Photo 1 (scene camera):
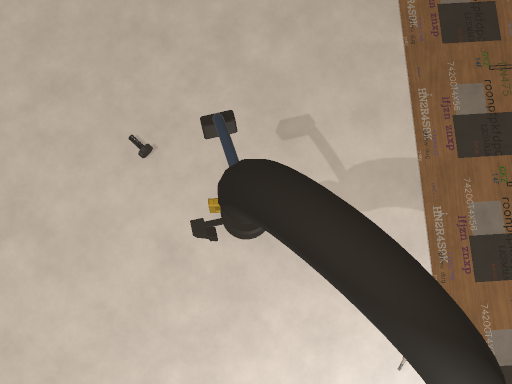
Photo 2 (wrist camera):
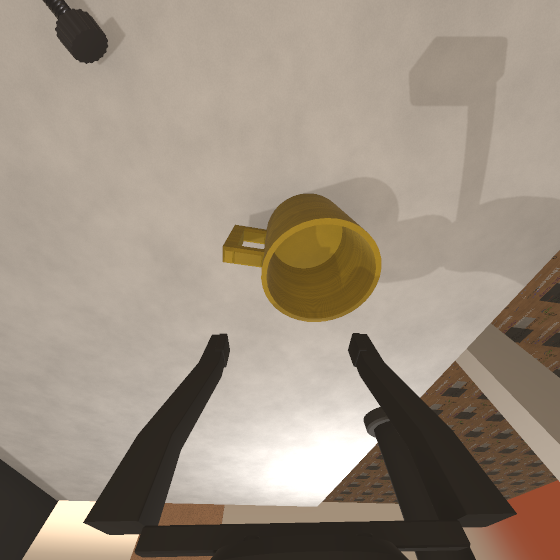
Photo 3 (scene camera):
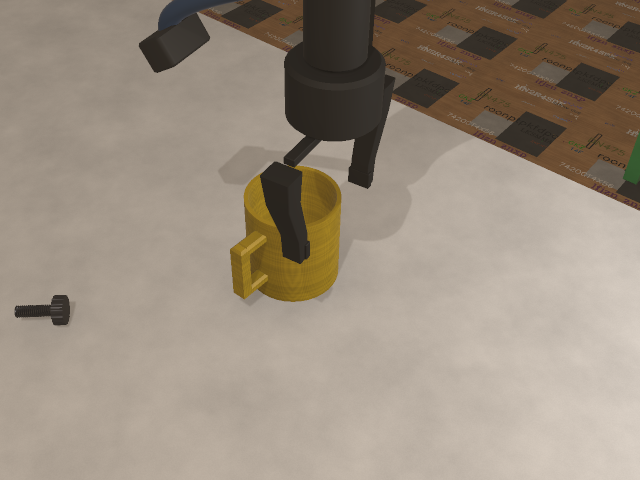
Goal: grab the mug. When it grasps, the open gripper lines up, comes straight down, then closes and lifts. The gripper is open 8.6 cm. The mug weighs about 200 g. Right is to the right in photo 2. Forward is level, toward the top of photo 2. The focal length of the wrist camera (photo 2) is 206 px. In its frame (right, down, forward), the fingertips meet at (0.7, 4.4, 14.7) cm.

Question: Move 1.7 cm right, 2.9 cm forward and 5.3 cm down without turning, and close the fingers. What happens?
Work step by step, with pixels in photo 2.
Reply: Open fingertips: (257, 269) and (356, 270)
Their height above the table: 4.2 cm
Way in: clear.
The fingers overlap it by 4.0 cm from their tips.
Width at the pads: 7.5 cm
Once gripped, the pads press on it about 20° from head-on.
Weight: about 200 g
Center of mass: (303, 248), 1.8 cm horizontally from the middle of where it's gripped
The pads can hold that.
Answer: It's held firmly, and lifts cleanly.
